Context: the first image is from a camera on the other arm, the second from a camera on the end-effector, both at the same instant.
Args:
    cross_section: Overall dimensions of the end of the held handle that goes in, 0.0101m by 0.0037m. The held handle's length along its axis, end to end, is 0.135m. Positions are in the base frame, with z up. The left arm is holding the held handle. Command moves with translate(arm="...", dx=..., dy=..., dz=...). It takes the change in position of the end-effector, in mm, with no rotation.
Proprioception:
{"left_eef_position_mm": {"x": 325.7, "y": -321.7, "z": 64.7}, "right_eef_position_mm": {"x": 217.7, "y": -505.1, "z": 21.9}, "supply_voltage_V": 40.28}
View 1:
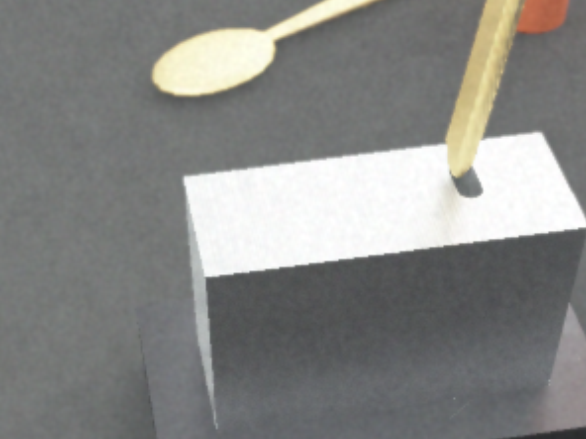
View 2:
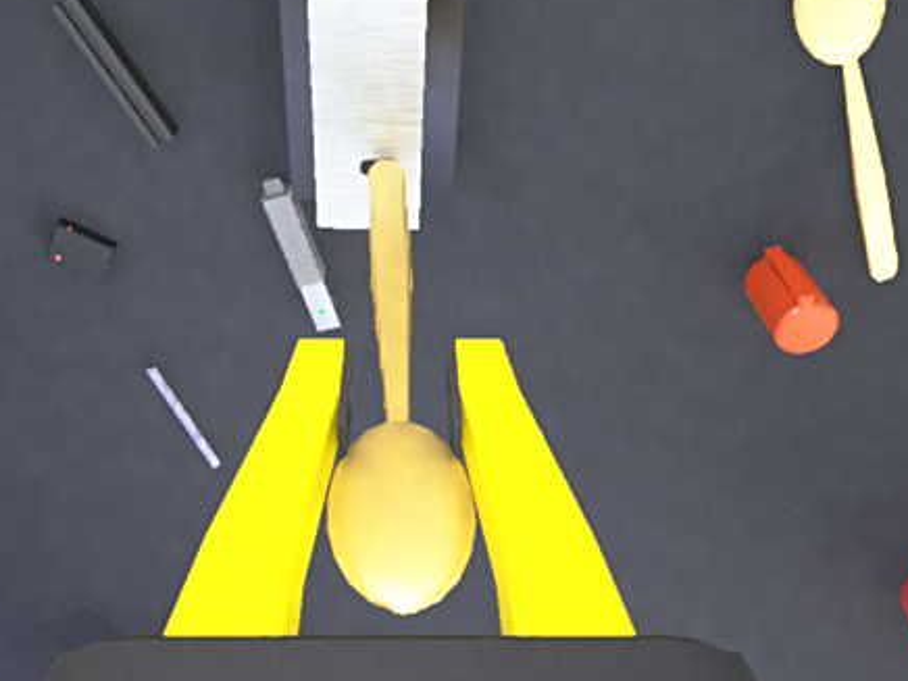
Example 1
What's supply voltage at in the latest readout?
40.28 V
